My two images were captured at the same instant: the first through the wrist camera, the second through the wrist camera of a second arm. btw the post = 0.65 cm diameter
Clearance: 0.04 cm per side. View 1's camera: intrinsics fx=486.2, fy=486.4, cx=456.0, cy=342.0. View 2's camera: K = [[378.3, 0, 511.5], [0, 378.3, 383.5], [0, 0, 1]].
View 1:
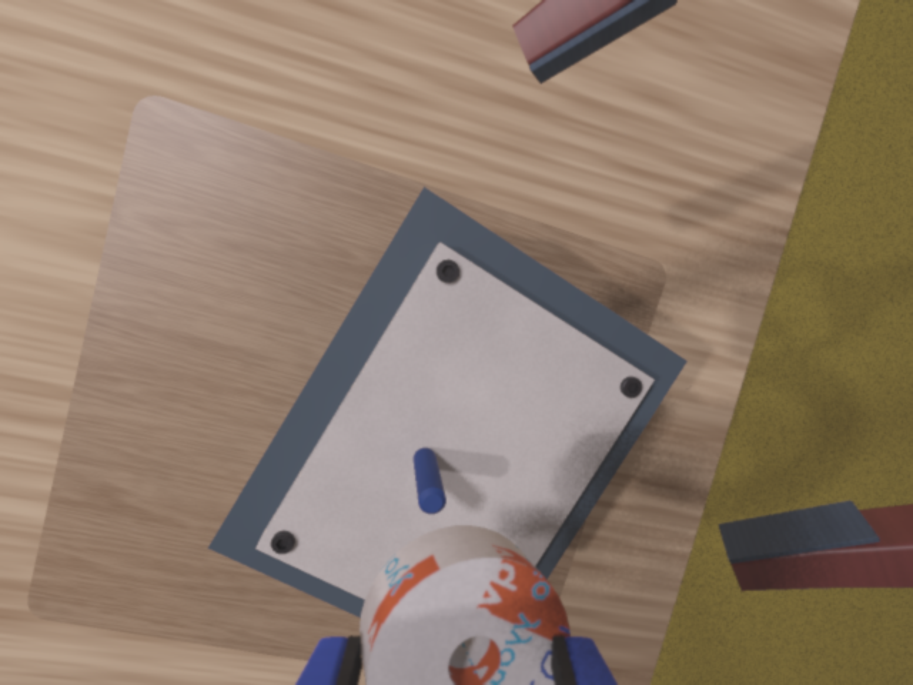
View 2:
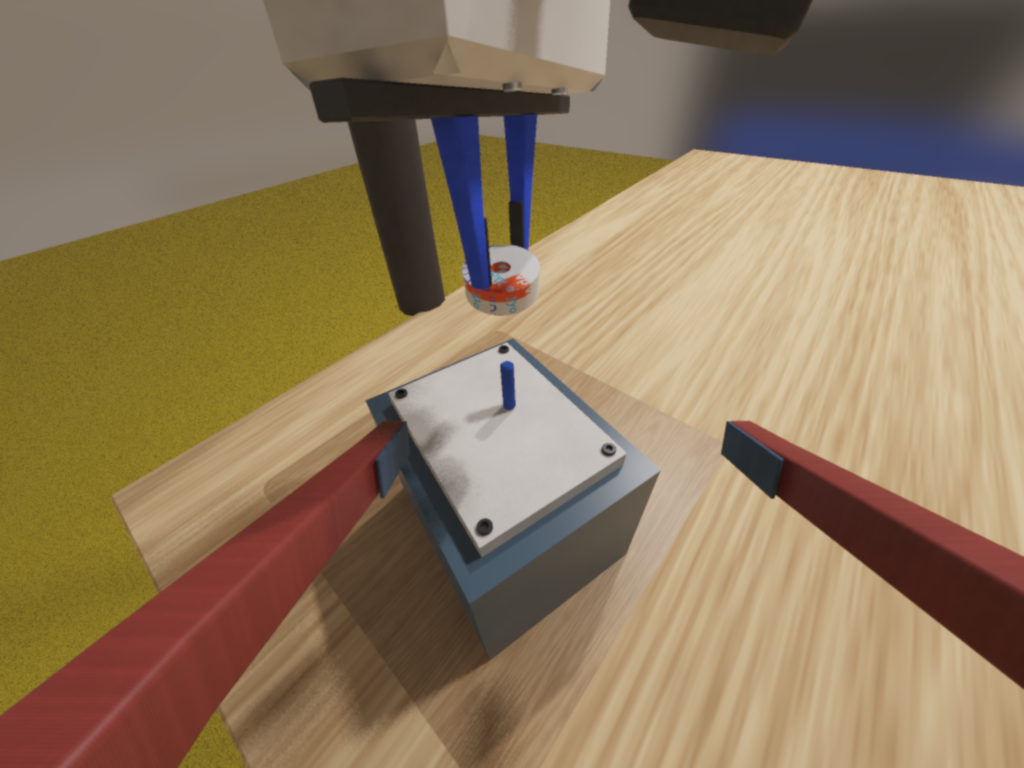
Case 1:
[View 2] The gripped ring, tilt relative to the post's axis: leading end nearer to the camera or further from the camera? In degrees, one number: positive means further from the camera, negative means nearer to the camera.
10
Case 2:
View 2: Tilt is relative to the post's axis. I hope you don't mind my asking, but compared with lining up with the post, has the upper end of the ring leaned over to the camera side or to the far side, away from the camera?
Camera side
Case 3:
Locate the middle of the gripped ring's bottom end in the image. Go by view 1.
(453, 615)
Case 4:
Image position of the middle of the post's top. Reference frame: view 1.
(432, 503)
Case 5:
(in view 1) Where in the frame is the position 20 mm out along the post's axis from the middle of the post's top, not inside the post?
(441, 553)
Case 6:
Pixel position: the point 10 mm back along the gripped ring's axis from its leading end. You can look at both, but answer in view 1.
(473, 659)
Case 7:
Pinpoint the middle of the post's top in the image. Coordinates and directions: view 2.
(506, 363)
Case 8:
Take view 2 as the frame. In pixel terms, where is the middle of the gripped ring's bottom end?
(502, 291)
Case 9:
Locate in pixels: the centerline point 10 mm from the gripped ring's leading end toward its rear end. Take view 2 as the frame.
(501, 268)
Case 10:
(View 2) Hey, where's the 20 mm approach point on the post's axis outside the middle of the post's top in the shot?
(504, 326)
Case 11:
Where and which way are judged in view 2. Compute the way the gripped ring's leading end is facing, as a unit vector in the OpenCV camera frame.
[0.02, 0.60, 0.80]
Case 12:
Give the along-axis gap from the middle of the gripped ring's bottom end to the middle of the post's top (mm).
36.5 mm
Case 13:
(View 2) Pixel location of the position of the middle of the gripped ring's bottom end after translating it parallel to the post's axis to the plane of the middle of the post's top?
(506, 363)
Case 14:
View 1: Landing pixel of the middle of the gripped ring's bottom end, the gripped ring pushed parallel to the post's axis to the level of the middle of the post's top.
(432, 503)
